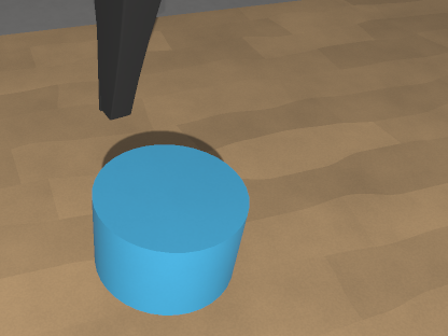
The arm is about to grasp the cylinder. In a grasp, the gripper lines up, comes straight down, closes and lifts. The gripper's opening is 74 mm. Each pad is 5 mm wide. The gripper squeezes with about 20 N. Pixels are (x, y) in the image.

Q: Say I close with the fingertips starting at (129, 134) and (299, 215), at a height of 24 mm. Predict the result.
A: A finger catches its edge, and pushes it aside.
